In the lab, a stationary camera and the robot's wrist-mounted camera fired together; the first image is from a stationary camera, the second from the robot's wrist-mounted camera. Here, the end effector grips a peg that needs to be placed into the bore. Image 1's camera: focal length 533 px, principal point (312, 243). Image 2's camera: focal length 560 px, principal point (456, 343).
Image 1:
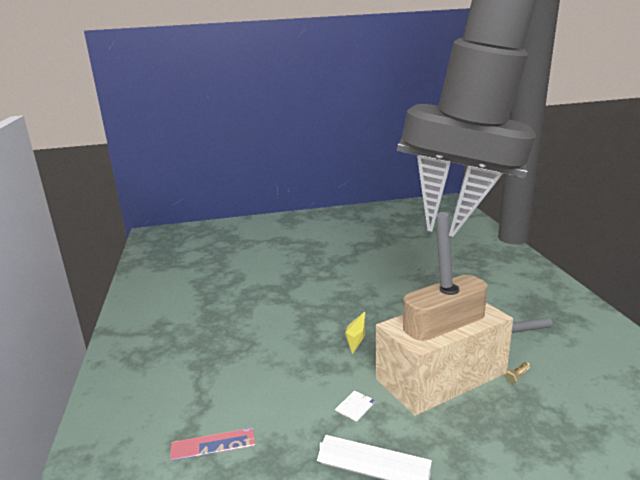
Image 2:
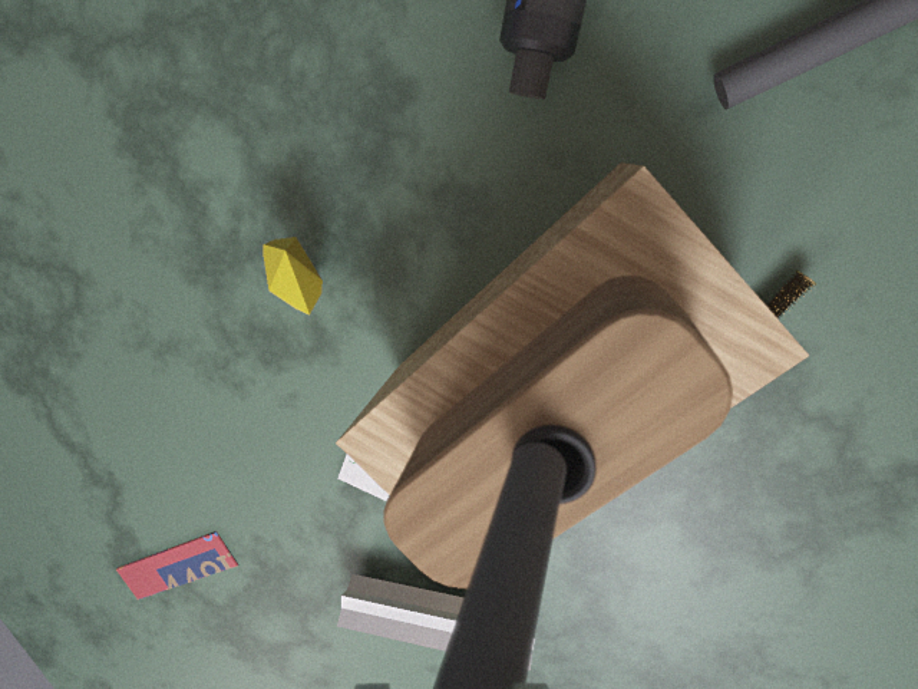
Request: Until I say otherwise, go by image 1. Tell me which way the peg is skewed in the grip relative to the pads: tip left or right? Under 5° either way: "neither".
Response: right
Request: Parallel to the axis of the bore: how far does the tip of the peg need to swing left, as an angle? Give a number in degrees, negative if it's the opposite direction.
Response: 6
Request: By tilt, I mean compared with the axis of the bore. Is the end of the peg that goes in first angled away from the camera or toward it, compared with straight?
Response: away
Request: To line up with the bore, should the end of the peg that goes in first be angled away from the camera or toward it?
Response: toward
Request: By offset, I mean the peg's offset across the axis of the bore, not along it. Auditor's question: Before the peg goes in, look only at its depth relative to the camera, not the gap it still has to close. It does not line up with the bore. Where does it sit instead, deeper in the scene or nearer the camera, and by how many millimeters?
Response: Deeper in the scene, 1.7 mm
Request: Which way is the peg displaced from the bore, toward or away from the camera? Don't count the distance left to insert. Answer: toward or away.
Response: away
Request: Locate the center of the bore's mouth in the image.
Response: (449, 287)
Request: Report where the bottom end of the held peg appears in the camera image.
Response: (446, 284)
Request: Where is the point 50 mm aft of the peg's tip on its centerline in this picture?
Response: (443, 237)
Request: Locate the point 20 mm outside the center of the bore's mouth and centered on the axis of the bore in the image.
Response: (450, 268)
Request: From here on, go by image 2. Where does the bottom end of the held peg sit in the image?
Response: (538, 465)
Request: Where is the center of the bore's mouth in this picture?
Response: (552, 469)
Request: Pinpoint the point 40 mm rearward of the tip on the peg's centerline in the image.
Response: (496, 624)
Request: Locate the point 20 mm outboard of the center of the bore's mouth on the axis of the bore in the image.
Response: (549, 527)
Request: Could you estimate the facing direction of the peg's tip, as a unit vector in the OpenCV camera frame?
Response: [0.28, -0.39, 0.87]
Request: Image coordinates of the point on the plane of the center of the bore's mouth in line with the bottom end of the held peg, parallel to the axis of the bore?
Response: (539, 460)
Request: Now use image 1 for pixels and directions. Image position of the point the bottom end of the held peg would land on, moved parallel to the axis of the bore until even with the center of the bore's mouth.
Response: (446, 286)
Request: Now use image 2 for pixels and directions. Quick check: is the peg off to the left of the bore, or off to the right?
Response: It's off to the left.
